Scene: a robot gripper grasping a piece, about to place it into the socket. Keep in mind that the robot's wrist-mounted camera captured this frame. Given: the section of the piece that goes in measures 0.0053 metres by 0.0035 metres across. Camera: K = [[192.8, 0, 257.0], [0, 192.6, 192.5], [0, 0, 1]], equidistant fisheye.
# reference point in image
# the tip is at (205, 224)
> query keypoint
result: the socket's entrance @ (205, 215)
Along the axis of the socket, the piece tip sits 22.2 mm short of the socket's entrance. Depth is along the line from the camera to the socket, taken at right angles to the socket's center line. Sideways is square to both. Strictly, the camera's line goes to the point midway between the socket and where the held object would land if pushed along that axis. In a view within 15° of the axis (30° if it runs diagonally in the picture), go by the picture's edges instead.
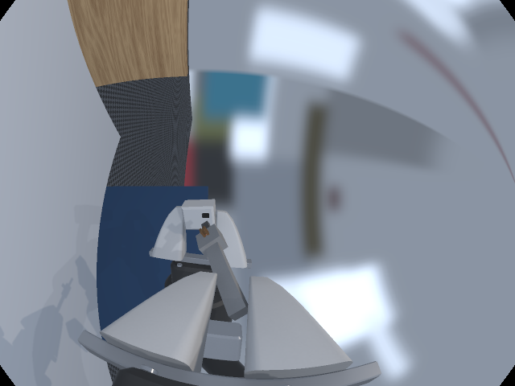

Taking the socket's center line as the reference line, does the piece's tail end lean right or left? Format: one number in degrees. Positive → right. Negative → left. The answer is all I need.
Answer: 16
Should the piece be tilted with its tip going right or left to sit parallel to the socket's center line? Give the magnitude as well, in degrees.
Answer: right, 16°
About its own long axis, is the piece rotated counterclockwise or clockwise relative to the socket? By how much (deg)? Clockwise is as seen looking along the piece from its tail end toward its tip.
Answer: Unclear from this view: probably between 5° clockwise and 36° counterclockwise. A closer look or another angle would help.
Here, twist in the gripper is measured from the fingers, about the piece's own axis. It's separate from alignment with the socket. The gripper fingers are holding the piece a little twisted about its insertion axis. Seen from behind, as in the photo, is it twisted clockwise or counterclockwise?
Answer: Counterclockwise
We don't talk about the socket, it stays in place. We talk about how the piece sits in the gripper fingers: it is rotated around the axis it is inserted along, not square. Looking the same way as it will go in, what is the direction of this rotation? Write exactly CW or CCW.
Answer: CCW
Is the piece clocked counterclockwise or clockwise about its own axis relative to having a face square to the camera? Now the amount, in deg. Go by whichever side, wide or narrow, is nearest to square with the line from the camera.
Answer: Can't tell exactly from this view: somewhere between 16° clockwise and 24° counterclockwise. I'd look again from closer, or from another side.
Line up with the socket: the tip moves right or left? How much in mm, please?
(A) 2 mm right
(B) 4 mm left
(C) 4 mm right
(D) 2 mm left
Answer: D
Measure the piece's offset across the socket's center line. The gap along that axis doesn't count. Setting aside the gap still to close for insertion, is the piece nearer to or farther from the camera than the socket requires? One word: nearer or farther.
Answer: nearer
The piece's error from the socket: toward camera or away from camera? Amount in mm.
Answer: Toward camera, 5 mm.
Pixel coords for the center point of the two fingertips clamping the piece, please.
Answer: (233, 277)
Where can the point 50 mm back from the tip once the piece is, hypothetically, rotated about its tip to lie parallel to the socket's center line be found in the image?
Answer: (193, 275)
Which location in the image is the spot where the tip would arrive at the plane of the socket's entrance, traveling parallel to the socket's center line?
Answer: (209, 210)
